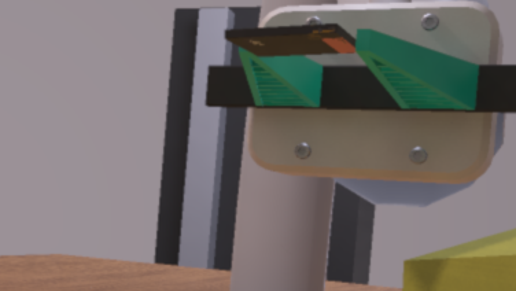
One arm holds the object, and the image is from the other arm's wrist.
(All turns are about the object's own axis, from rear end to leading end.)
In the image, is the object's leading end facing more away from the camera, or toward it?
Toward
